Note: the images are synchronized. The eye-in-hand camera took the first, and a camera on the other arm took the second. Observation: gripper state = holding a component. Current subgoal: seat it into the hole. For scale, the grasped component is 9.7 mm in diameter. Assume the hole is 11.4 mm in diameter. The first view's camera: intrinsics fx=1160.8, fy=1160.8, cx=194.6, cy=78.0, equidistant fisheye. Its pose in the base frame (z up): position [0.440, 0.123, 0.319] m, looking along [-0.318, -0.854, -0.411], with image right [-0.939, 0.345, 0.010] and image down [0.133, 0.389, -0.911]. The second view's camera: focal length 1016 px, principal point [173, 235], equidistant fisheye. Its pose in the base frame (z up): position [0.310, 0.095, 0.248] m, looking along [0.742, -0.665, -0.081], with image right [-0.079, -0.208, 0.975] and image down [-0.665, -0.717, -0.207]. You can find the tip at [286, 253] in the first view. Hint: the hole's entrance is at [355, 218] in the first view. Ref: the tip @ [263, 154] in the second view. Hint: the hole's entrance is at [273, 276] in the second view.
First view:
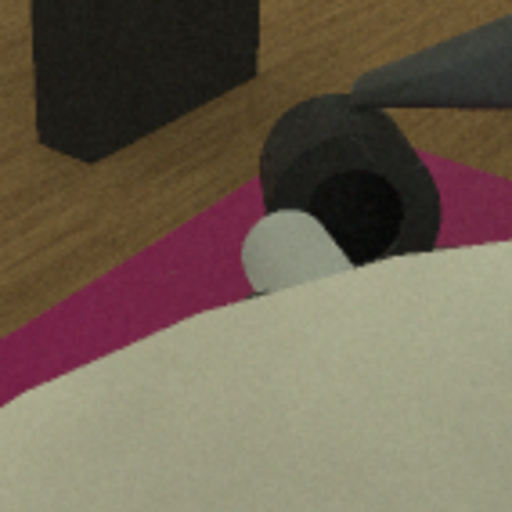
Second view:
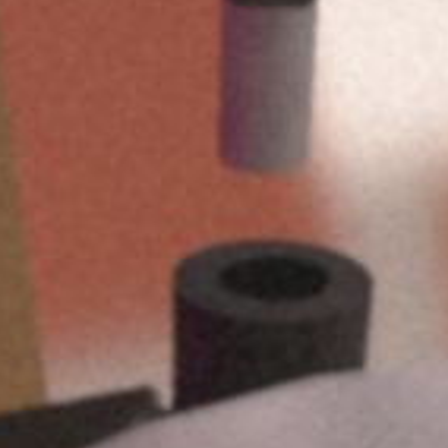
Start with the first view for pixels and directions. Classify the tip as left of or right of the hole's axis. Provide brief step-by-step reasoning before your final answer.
Tip at [286, 253], hole at [355, 218]
Gap along the axis ≈ 10.2 mm
Pushed straight in, it lands at [280, 223]
Its miss has a component of 73.1 px left
Scale that way ≈ 8.61 px/mm
Offset = 73.1 / 8.61 = 8.5 mm
Final answer: left
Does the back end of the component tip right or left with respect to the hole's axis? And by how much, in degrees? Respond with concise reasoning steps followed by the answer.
Tip at [286, 253]
10 mm back along its center line: [307, 286]
If it were straight, that would be at [292, 286]
The difference has a component of 14.1 px right
At about 10.04 px/mm, that's 14.1 / 10.04 = 1.4 mm
Its back end leans asin(1.4 / 10) = 8° that way, so its tip points left
Final answer: right, 8 deg
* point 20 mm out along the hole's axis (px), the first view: [379, 280]
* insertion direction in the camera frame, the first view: [0.01, -0.19, 0.98]
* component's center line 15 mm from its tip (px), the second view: [269, 19]
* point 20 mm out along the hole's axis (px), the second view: [281, 82]
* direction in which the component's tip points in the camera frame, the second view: [0.00, 0.87, 0.50]
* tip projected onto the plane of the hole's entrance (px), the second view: [260, 244]
